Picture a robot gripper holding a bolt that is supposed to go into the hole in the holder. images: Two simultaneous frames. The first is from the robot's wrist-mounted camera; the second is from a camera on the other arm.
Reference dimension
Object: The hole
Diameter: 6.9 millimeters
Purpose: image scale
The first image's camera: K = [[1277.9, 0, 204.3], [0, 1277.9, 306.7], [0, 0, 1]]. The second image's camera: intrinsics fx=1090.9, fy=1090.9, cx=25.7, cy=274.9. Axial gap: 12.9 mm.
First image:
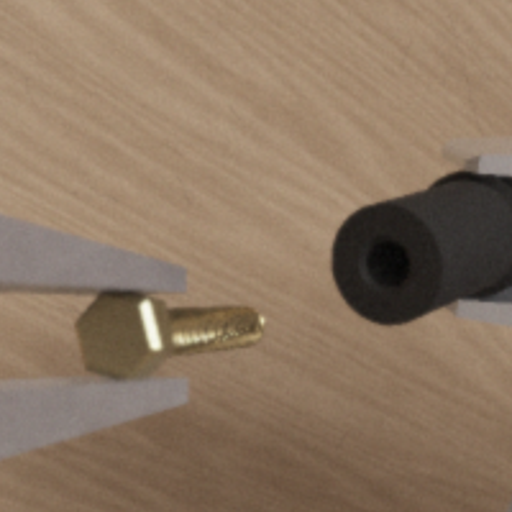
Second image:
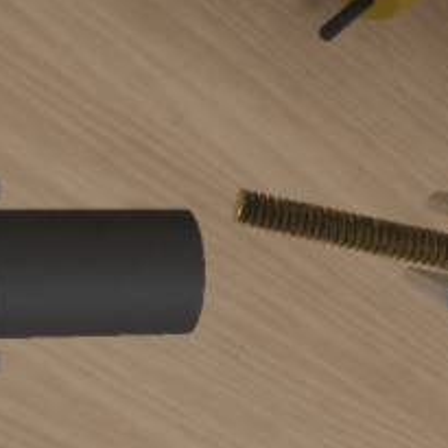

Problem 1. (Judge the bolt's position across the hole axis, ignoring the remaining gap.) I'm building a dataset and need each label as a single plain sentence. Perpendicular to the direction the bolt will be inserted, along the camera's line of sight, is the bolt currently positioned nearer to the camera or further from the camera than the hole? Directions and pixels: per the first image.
It is positioned further from the camera.

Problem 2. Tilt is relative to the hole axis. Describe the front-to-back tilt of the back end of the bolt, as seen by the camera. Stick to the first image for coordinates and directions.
Leaning toward the camera

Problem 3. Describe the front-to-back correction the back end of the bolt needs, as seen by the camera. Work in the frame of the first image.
Leaning away from the camera

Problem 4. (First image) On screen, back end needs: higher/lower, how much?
Lower, 5°

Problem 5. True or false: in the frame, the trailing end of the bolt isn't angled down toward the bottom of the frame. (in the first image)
True

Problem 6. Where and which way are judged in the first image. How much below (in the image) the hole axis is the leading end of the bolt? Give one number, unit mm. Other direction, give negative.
+1.4

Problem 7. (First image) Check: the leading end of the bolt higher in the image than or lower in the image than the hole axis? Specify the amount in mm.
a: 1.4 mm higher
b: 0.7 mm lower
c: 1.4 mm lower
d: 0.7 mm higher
c
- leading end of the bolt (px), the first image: [245, 326]
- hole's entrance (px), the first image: [385, 265]
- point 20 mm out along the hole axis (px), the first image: [312, 290]
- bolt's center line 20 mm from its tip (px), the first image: [193, 330]
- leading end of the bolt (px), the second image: [236, 206]
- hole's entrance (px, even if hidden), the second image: [184, 271]
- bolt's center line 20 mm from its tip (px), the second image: [365, 234]
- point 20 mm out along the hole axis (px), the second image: [320, 269]
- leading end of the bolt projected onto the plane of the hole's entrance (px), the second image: [155, 206]
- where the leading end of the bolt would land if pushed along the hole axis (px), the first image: [293, 309]
